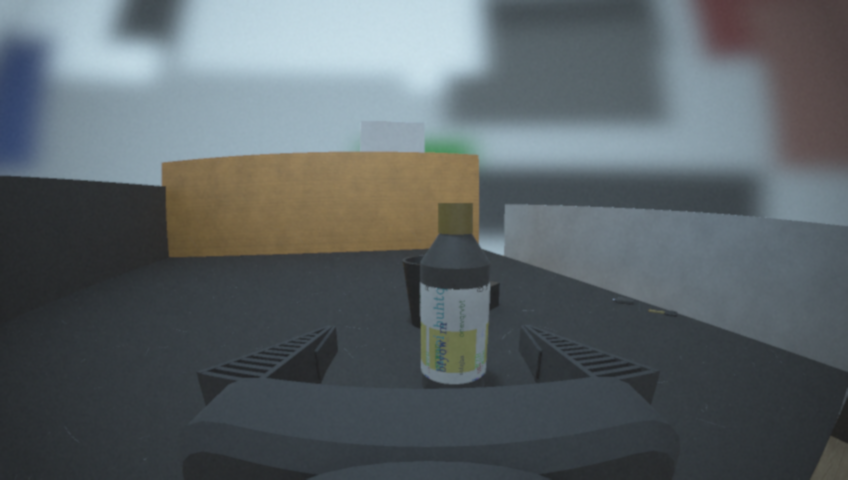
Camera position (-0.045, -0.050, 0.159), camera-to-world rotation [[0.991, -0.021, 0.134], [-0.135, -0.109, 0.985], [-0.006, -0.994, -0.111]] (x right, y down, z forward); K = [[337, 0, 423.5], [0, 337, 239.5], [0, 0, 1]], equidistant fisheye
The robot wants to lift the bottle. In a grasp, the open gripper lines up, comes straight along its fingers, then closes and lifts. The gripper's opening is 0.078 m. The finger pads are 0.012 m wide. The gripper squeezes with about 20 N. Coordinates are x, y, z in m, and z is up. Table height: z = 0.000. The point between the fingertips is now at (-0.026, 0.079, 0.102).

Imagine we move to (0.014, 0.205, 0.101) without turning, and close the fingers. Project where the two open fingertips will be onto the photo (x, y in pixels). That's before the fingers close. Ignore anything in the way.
(405, 276) and (502, 275)

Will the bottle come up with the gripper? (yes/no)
yes

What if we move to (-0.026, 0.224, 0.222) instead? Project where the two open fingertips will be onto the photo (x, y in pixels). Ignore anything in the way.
(355, 129) and (449, 127)

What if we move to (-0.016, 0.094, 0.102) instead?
(360, 326) and (525, 324)

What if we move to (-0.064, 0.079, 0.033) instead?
(281, 454) and (431, 467)

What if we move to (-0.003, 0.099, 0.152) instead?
(385, 218) and (550, 218)

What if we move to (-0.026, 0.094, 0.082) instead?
(343, 363) and (504, 363)

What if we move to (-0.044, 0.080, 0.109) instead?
(294, 323) and (478, 327)

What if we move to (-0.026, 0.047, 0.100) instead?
(328, 380) and (554, 377)

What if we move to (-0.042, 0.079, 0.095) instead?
(303, 353) and (483, 357)
